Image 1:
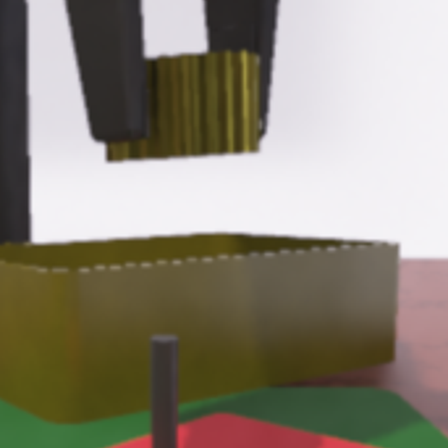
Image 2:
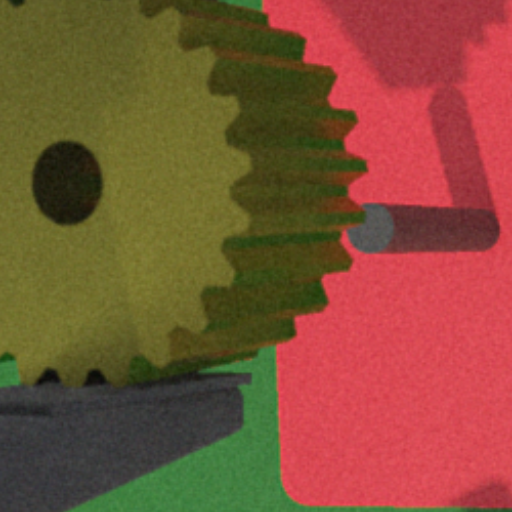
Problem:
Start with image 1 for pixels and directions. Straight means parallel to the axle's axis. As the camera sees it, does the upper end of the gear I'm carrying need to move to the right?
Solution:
Yes

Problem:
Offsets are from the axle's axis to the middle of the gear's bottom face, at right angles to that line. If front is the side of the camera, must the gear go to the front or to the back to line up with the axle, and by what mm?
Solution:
To the front, 1.5 mm.

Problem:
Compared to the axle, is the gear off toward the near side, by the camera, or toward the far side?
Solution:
Toward the far side, 1.5 mm.

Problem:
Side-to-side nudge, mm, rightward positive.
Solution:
-4.3 mm

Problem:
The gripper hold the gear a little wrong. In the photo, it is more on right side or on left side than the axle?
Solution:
Right side

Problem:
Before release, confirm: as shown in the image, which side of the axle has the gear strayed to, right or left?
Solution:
Right
